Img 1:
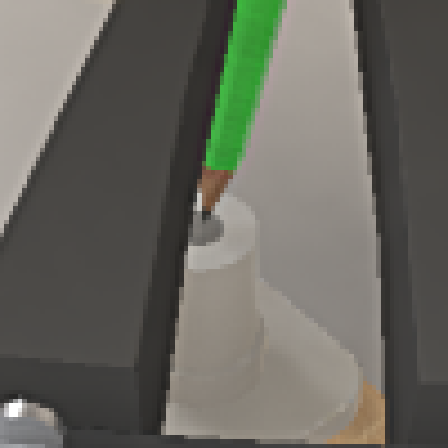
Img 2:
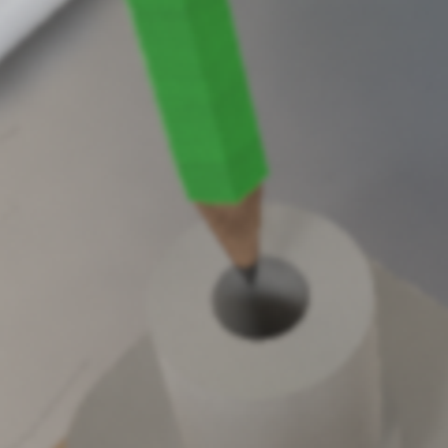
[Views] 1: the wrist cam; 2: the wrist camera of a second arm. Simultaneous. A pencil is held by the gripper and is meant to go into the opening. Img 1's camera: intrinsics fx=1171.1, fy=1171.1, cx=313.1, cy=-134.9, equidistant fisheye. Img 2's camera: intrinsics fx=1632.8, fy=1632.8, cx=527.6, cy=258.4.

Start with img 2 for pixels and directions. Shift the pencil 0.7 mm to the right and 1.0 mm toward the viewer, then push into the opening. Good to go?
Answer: Not yet. Tilt the pencil's tail end 3.1 degrees to the right and 11.5 degrees toward the viewer, pivoting on its bottom. Then make that move, and guide it straight in.
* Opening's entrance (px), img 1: (198, 228)
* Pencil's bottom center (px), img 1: (204, 220)
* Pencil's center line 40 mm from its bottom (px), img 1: (247, 52)
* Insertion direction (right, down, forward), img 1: [-0.04, 0.90, 0.43]
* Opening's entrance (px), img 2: (260, 297)
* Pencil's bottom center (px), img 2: (251, 282)
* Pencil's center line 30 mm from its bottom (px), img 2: (193, 62)
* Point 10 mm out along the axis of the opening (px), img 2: (251, 247)
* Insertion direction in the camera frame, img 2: [-0.05, 0.52, 0.85]
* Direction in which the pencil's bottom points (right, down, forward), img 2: [0.05, 0.67, 0.74]
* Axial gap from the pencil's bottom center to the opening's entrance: 1.6 mm
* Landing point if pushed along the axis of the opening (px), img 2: (253, 290)
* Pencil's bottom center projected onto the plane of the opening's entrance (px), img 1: (204, 226)
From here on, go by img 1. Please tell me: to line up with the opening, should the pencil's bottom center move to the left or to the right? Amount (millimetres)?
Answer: Left, 1.1 mm
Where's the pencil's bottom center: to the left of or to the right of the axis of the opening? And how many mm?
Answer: Right, 1.1 mm
